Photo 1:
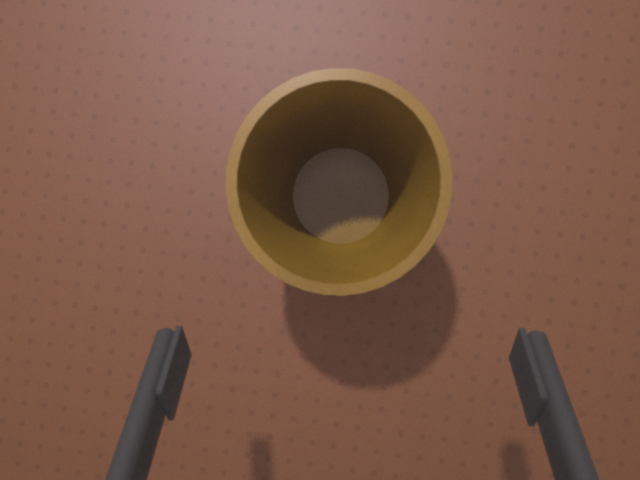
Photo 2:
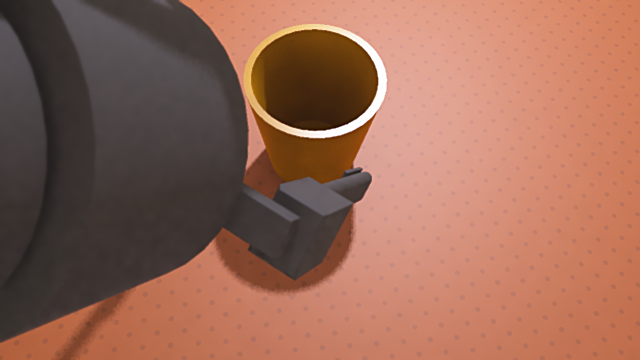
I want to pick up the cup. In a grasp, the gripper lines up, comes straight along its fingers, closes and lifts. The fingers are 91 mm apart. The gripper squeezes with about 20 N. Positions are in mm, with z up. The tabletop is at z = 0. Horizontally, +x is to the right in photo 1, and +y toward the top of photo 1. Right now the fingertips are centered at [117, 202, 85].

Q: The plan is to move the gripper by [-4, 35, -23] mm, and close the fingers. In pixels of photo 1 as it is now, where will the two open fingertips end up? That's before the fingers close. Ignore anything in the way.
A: [195, 218] and [476, 216]

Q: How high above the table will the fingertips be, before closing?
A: 61 mm

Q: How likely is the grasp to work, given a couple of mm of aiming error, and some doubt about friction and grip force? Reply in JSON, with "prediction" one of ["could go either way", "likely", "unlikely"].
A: {"prediction": "likely"}

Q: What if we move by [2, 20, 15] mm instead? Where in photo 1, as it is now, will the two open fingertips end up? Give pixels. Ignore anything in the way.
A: [175, 273] and [539, 274]

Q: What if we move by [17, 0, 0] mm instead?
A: [246, 340] and [575, 343]
